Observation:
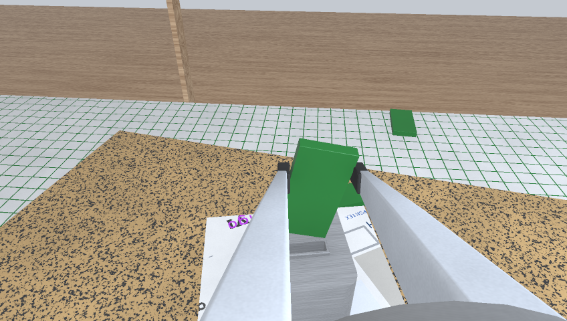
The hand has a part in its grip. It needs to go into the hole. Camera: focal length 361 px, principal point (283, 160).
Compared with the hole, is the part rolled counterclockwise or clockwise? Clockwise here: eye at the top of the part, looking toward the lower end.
Clockwise
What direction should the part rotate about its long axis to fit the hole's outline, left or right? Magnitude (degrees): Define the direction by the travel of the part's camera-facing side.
Right, 6°
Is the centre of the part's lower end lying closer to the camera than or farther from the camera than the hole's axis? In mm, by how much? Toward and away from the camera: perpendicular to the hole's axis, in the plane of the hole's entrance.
Farther, 5.7 mm
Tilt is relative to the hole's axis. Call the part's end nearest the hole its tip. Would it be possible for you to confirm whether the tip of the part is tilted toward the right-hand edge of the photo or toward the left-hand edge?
It is tilted toward the left-hand edge.
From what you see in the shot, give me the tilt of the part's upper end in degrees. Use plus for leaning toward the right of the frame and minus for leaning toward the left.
12°
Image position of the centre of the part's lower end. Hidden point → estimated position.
(300, 230)
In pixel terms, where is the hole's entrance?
(300, 247)
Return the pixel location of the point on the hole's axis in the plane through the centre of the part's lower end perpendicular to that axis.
(300, 238)
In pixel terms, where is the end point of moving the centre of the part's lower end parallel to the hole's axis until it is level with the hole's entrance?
(299, 239)
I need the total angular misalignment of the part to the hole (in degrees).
12°
